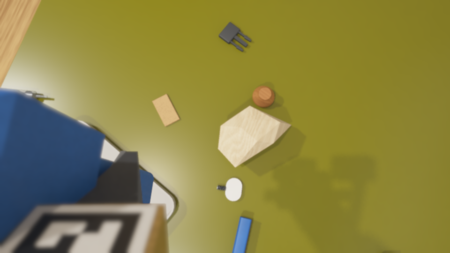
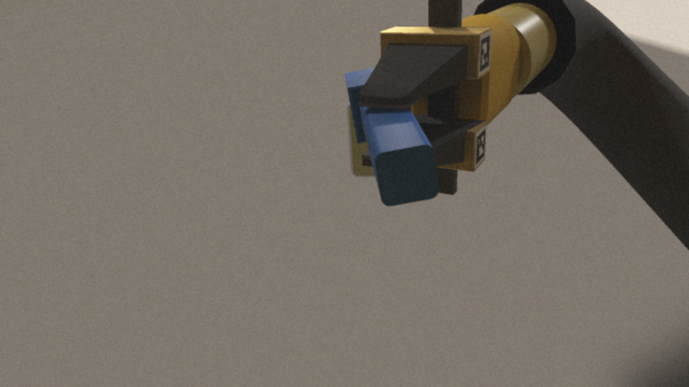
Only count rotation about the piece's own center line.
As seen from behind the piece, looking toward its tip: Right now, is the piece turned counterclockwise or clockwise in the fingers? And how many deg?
7 degrees clockwise
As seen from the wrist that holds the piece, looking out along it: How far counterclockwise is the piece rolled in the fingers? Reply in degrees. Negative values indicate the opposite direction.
-7
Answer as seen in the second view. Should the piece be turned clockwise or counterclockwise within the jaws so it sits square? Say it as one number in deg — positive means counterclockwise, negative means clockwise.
-7
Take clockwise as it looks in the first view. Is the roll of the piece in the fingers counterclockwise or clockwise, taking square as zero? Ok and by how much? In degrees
7 degrees clockwise
